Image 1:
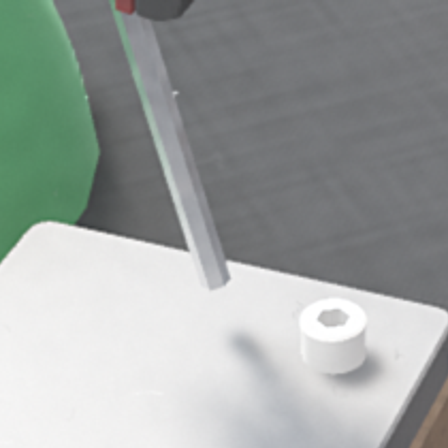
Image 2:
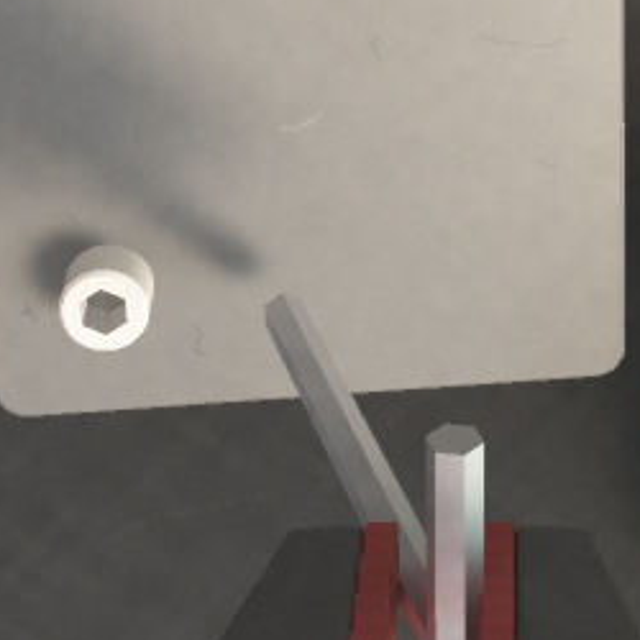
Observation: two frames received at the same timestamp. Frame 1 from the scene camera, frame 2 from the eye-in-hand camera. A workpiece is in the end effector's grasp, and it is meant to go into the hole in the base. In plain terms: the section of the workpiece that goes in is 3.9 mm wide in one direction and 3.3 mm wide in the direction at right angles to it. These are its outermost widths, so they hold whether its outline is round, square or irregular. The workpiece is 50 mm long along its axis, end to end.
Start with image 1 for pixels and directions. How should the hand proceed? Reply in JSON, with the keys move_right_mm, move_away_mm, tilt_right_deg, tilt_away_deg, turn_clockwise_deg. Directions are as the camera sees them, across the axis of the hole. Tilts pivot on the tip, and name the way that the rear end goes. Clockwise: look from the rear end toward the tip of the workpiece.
{"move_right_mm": 14.1, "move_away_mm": -7.3, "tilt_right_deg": 12, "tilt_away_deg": -9, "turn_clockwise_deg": -1}
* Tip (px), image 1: [216, 284]
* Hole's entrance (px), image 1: [333, 317]
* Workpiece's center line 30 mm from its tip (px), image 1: [147, 65]
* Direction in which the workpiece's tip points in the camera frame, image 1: [0.21, 0.80, 0.56]
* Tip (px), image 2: [282, 310]
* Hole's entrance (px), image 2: [103, 312]
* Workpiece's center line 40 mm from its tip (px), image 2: [417, 577]
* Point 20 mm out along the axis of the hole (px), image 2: [77, 428]
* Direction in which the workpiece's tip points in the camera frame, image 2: [-0.35, -0.36, 0.87]
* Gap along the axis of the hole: 0.1 cm
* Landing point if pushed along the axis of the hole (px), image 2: [282, 307]
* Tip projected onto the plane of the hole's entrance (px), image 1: [217, 287]
